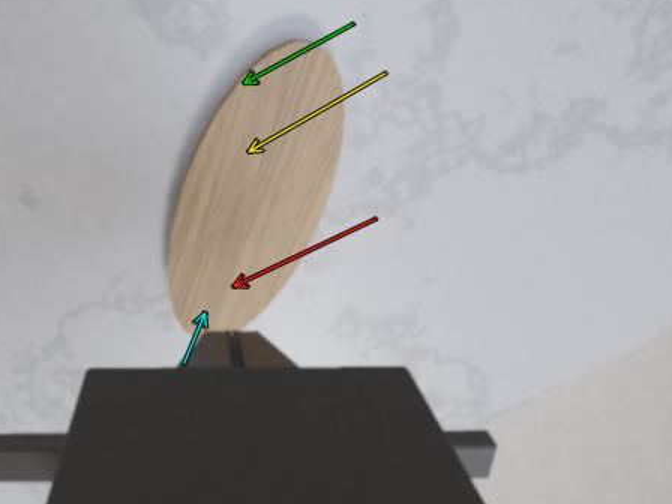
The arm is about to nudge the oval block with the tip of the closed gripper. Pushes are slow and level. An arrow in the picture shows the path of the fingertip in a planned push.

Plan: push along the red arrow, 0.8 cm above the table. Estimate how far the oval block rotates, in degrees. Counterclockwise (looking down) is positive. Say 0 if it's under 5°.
-22

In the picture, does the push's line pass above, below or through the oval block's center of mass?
Below it

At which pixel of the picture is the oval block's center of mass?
(250, 203)

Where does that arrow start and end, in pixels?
From (375, 218) to (234, 286)
